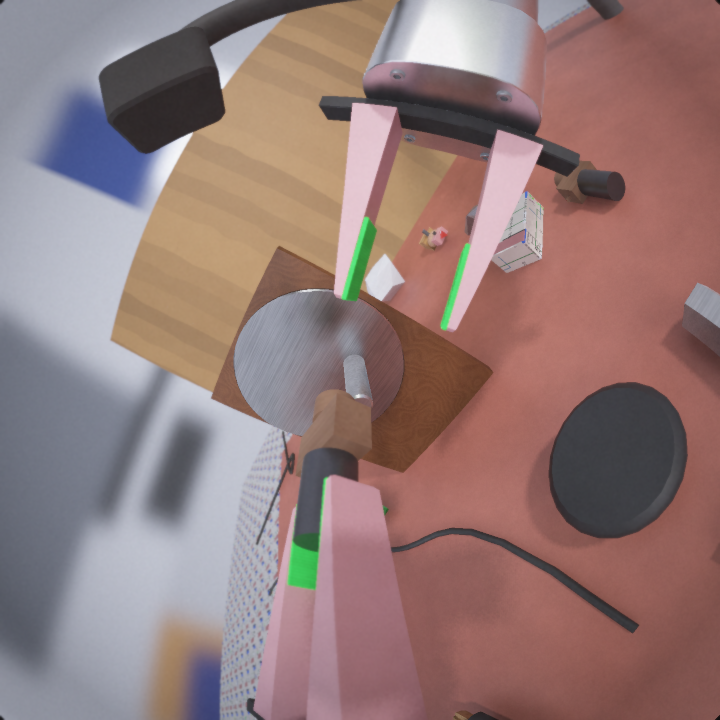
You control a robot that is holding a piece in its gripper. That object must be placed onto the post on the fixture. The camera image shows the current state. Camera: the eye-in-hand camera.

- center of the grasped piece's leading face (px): [335, 403]
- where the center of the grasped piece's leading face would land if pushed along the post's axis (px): [334, 390]
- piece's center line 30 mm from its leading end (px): [330, 467]
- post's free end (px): [360, 406]
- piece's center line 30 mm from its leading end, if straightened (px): [338, 459]
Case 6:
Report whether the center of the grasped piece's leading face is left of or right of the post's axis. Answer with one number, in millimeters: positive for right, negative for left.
-10.3
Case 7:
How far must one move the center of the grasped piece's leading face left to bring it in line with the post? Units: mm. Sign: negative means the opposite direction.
-10.3
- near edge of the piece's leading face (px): [333, 388]
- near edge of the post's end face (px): [359, 397]
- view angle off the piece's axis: 46 degrees
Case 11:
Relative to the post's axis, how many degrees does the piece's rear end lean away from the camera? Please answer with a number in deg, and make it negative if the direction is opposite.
8
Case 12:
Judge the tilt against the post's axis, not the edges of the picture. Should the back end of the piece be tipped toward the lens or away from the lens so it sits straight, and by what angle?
Toward the lens, 8°
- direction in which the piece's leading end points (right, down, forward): [0.00, -0.61, 0.79]
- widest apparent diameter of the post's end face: 22 px
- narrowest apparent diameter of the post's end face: 17 px
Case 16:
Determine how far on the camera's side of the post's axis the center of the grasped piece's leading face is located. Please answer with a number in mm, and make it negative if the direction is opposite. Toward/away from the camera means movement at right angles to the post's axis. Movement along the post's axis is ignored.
9.7
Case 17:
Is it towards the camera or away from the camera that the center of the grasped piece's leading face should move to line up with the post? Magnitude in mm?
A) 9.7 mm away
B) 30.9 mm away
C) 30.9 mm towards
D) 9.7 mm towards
A
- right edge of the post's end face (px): [371, 405]
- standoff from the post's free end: 9.2 mm
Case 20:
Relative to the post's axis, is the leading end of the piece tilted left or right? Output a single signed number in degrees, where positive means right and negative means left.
6
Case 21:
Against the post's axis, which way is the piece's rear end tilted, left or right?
left
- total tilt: 10 degrees
